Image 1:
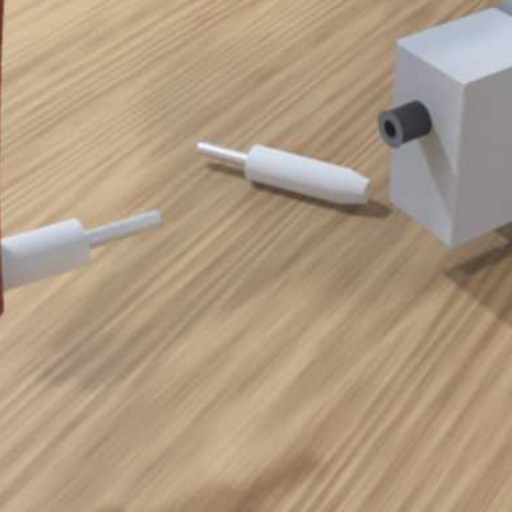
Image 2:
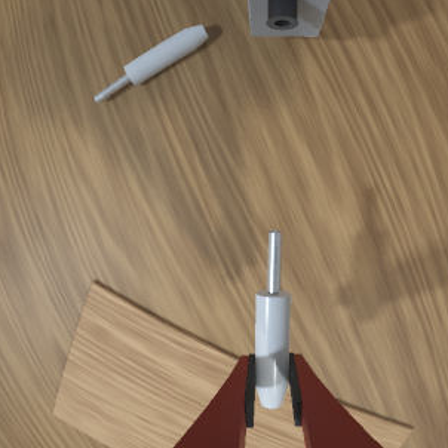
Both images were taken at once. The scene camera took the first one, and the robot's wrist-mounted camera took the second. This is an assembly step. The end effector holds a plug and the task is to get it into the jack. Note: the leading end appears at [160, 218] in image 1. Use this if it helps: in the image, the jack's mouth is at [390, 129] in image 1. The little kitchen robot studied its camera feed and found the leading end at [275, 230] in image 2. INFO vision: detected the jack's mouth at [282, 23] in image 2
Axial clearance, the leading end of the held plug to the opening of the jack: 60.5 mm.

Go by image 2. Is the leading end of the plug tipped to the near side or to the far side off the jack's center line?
far side
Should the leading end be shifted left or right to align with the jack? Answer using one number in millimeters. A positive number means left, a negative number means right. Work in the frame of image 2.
-1.7
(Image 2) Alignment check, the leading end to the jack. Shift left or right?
right
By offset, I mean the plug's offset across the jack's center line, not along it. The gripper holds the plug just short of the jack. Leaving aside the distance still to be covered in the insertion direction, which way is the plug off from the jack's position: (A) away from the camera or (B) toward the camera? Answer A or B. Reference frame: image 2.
A
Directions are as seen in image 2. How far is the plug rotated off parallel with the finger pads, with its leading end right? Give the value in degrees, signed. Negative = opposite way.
3
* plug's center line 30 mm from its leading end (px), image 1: [24, 259]
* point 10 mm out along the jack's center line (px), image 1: [355, 142]
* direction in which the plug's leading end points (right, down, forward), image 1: [0.85, -0.25, 0.47]
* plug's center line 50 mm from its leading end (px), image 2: [271, 393]
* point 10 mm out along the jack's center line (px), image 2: [281, 53]
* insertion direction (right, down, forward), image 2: [0.00, -0.99, -0.12]
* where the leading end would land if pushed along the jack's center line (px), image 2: [276, 25]
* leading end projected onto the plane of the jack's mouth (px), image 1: [385, 132]
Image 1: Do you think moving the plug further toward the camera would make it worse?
No
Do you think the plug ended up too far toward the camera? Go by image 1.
No
